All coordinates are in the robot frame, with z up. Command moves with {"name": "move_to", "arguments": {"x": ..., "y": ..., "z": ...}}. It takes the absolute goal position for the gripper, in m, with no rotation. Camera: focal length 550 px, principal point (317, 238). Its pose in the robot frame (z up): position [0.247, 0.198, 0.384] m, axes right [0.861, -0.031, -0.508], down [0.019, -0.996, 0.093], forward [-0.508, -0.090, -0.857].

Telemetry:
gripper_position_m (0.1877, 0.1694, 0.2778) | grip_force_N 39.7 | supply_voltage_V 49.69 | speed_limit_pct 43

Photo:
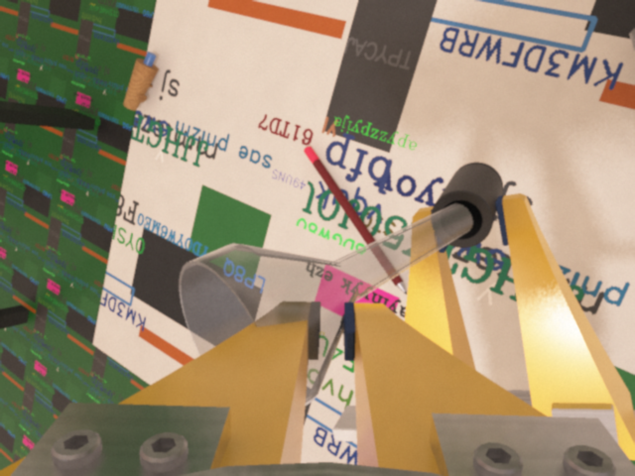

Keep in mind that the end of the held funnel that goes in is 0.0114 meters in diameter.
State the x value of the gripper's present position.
0.1877 m

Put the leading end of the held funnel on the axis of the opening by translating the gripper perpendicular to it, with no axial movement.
{"name": "move_to", "arguments": {"x": 0.1875, "y": 0.1678, "z": 0.2774}}
